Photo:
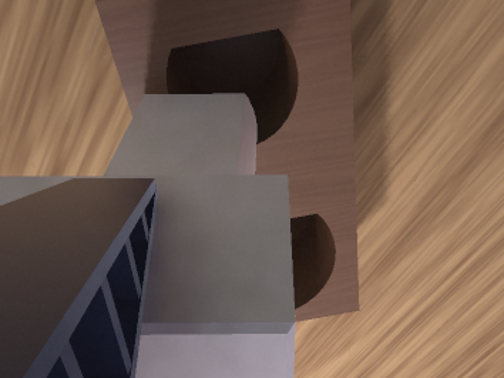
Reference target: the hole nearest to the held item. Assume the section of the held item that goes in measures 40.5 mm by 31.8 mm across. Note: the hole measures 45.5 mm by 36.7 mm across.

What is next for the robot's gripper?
Swing the held item's rear end 6° to the right, pivoting on its tip. Roll it 8° anticlockwise, as seen from its rear end. Move the held item 13.1 mm to the right and 11.2 mm nearer to the camera. Then slide it straight in.
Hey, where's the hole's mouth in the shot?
(233, 84)
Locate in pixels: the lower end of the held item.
(199, 128)
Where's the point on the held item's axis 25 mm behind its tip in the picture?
(191, 158)
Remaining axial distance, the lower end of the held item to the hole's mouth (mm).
8.2 mm
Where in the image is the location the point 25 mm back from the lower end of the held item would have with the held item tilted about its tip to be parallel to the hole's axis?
(199, 159)
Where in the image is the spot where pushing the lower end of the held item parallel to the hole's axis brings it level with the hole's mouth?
(198, 119)
